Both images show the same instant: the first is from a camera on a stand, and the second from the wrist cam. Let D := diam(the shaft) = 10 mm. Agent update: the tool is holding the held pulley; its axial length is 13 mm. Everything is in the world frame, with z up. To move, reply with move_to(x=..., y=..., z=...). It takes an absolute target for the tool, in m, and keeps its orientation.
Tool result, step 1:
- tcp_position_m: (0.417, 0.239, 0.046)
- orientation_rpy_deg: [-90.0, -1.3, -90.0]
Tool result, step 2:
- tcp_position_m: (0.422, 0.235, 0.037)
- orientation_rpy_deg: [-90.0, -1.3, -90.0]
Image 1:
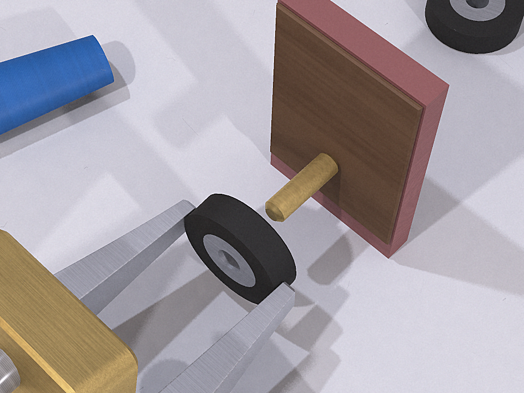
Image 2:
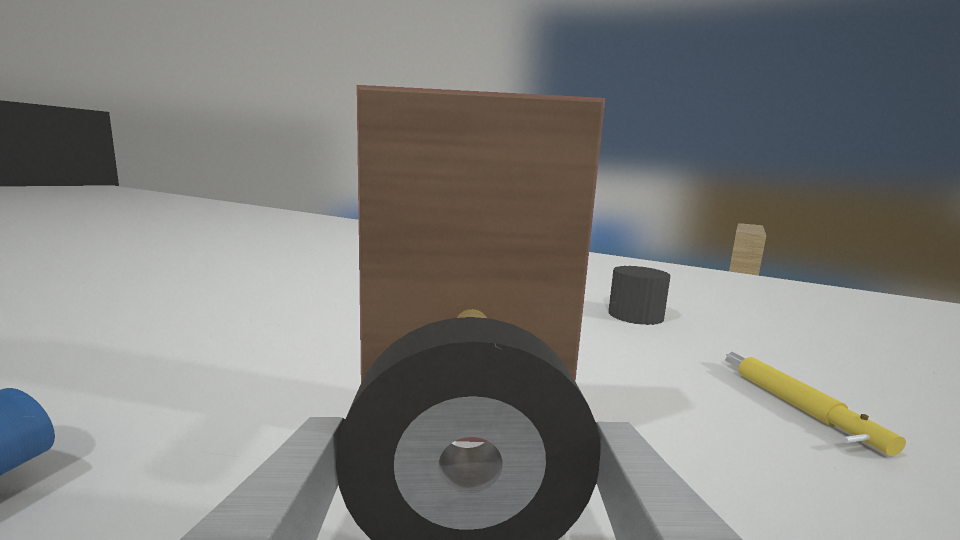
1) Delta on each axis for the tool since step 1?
(0.005, -0.004, -0.009)
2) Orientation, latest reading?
[-90.0, -1.3, -90.0]
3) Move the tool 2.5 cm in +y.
move_to(x=0.422, y=0.260, z=0.037)
